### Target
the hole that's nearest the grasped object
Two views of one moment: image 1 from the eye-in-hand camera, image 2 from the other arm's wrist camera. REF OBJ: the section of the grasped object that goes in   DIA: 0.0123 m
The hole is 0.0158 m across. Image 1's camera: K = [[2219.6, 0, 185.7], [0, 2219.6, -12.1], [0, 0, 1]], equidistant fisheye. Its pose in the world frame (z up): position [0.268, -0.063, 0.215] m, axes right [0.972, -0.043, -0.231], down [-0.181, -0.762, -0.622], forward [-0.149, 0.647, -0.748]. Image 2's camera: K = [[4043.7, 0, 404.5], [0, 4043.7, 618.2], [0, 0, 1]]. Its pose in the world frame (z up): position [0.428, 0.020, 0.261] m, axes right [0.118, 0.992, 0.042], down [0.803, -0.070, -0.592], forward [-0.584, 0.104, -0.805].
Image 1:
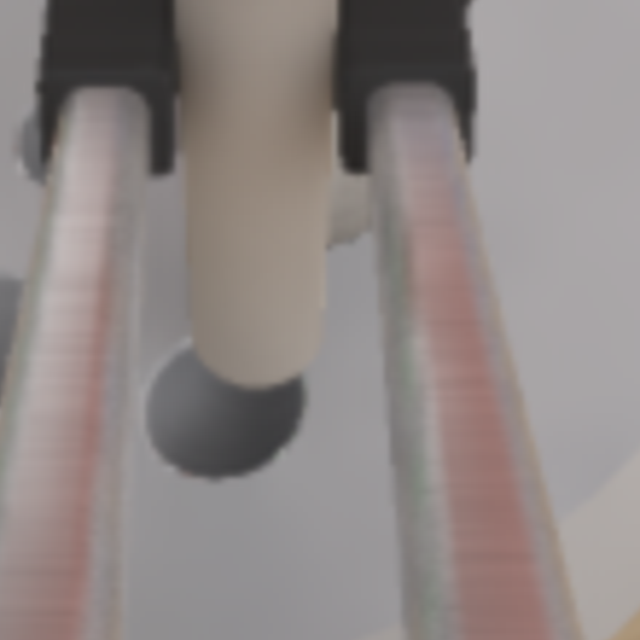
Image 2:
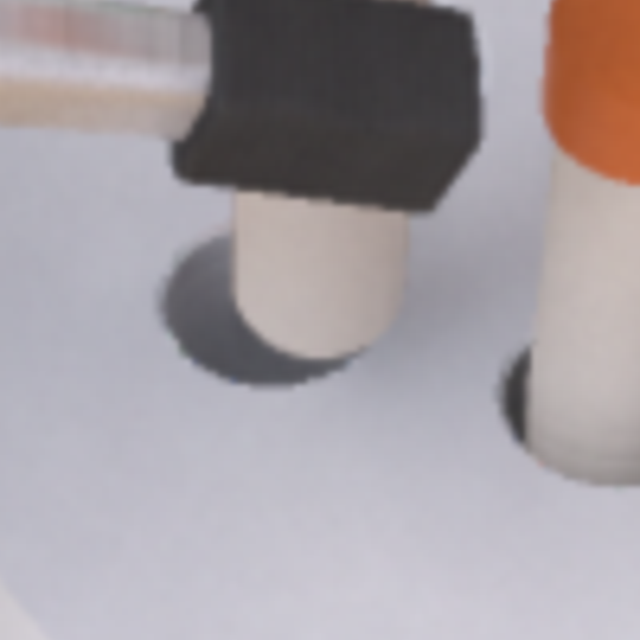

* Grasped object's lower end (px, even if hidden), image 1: (257, 334)
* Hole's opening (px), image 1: (222, 402)
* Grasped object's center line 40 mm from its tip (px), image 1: (256, 78)
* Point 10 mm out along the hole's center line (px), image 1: (199, 351)
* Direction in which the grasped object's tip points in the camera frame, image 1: [0.03, 0.63, 0.78]
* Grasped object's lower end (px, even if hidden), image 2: (318, 289)
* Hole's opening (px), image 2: (270, 300)
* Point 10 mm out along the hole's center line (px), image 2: (272, 209)
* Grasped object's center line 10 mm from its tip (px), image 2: (322, 219)
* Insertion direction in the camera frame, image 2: [-0.04, 0.59, 0.80]
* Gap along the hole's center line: 7 mm
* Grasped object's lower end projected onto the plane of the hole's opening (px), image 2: (316, 348)
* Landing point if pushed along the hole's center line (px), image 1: (271, 368)
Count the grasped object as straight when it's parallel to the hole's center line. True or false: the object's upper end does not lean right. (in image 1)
false
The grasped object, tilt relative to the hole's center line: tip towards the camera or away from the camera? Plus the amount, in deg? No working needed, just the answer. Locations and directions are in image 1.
Away, 5 degrees
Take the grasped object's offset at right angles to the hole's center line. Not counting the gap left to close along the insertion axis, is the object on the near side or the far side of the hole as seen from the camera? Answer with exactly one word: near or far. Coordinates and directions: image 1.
far
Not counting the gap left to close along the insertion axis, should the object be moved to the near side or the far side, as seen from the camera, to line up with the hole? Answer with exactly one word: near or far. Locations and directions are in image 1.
near
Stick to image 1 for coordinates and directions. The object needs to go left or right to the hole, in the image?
Left
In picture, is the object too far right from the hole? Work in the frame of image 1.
Yes
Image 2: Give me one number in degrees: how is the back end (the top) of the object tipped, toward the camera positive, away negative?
+12°
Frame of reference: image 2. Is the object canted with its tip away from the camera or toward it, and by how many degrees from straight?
Tip away from the camera, 12°
